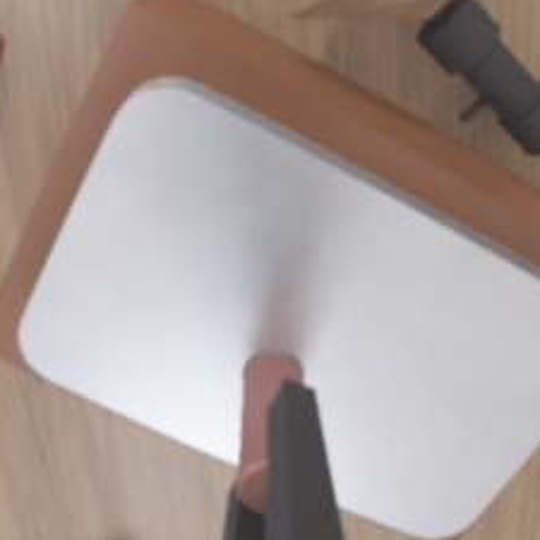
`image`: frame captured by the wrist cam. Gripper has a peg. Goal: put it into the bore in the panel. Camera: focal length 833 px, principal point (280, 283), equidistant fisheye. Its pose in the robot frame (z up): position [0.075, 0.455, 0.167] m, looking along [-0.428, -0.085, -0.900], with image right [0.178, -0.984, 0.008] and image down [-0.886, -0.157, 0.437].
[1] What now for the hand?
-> It's lined up and straight, so slide it straight in.

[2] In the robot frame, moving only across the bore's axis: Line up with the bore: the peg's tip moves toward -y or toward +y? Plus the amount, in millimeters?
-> 0.0 mm

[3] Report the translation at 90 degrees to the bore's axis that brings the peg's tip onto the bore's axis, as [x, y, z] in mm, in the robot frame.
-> [0.0, 0.0, 0.0]

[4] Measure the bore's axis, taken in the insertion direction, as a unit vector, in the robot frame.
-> [0.00, 0.00, -1.00]
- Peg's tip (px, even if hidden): (273, 376)
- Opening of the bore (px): (273, 376)
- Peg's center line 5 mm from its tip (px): (273, 388)
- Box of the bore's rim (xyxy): [241, 349, 304, 402]
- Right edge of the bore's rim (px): (304, 376)
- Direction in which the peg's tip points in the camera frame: [-0.01, -0.44, 0.90]
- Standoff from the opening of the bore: 0.1 mm
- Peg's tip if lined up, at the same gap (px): (273, 376)
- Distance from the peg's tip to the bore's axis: 0.0 mm
